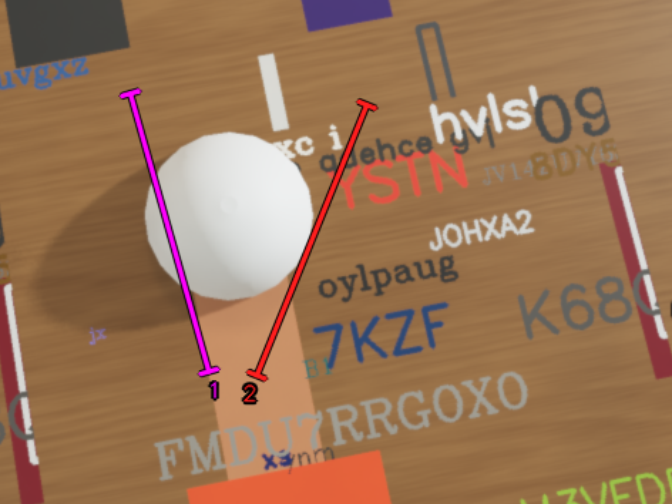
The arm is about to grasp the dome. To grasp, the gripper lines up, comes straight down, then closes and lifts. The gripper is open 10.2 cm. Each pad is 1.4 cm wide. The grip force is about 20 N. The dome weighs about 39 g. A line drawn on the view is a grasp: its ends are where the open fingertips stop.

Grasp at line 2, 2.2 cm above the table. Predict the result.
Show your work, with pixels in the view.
Open fingertips: (256, 375) and (366, 104)
Way in: clear.
Between the pads: nothing. They close 0.1 cm short of it.
Answer: The fingers miss it, and close on air.
